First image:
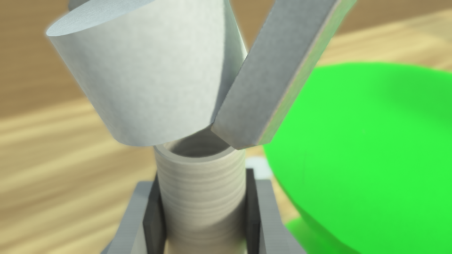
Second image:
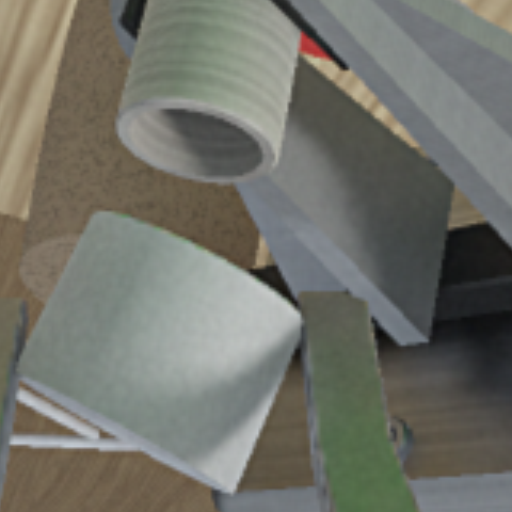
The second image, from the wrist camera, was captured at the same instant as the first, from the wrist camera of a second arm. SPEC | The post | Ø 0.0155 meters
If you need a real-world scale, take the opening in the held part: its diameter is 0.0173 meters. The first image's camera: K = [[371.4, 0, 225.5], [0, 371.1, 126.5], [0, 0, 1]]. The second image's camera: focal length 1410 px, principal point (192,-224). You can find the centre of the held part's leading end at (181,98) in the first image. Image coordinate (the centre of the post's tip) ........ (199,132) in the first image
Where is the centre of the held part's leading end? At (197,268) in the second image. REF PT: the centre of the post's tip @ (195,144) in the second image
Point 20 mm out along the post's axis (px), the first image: (189,12)
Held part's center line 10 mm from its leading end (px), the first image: (149,32)
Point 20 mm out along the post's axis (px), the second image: (147,360)
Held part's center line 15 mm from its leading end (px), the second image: (121,431)
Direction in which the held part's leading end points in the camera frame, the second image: [0.44, -0.78, 0.44]
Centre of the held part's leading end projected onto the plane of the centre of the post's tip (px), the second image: (218,170)
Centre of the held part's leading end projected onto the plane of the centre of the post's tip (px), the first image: (187,151)
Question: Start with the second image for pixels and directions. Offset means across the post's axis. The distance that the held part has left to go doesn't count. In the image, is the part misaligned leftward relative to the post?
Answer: No
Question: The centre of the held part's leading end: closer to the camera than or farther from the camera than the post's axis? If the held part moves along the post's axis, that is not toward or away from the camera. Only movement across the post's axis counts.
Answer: Farther
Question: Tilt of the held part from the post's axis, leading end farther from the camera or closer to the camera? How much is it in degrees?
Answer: Closer, 13 degrees
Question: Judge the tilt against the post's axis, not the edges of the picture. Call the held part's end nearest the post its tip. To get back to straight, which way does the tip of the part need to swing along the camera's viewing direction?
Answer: Away from the camera
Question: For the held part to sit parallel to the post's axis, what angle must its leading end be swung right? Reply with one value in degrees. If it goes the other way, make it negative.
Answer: -14
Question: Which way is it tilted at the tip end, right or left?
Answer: right
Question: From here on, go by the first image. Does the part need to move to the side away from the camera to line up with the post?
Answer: Yes
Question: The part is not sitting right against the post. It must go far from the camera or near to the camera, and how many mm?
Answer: Far from the camera, by 4.6 mm.
